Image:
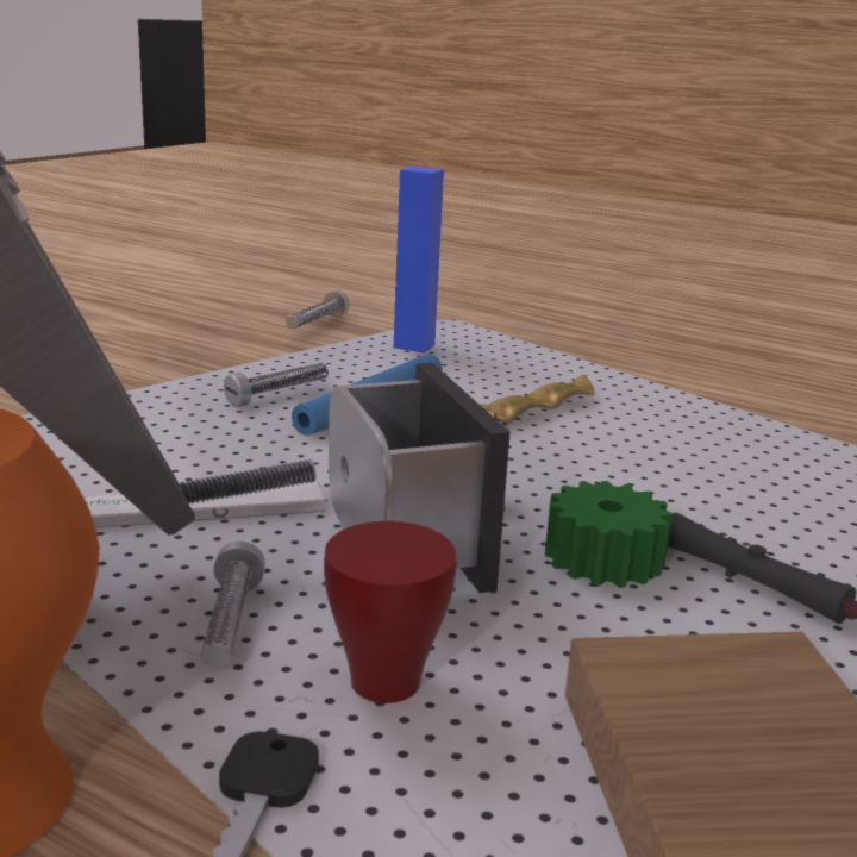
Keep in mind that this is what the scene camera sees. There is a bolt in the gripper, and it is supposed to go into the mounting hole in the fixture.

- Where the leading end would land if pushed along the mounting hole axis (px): (349, 466)
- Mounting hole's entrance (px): (344, 469)
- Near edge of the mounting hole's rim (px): (348, 469)
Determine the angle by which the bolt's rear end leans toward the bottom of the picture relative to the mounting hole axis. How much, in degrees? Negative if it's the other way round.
4
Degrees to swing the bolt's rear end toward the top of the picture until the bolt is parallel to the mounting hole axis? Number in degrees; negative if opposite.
4
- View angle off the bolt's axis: 77°
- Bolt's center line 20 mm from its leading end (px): (251, 481)
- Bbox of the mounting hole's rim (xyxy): [340, 455, 348, 483]
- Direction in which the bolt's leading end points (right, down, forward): [0.93, -0.16, 0.34]
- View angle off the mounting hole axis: 75°
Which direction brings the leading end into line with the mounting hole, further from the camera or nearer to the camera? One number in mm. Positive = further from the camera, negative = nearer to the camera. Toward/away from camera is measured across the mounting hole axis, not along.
6
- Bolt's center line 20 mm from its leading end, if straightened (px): (250, 477)
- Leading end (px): (312, 470)
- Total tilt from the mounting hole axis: 4°
